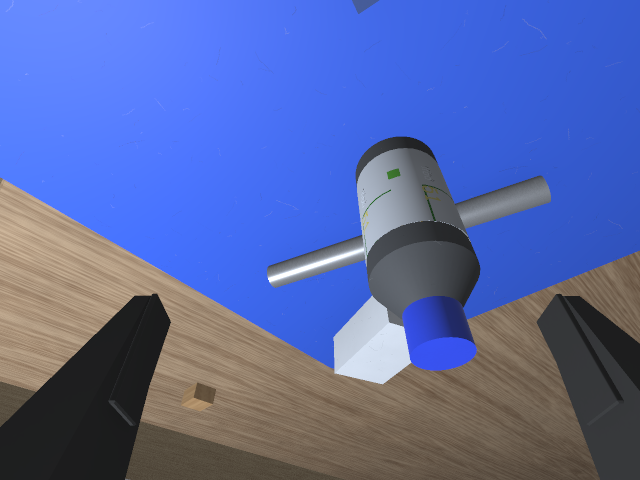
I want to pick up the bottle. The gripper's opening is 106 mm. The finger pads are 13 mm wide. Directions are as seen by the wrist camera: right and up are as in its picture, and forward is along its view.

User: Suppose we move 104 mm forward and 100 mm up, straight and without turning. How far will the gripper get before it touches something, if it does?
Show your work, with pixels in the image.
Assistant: Path of the gripper's tip: (355, 307) to (337, 94)
Height above the table: 158 mm to 14 mm
Nothing is in the way.
Answer: All the way
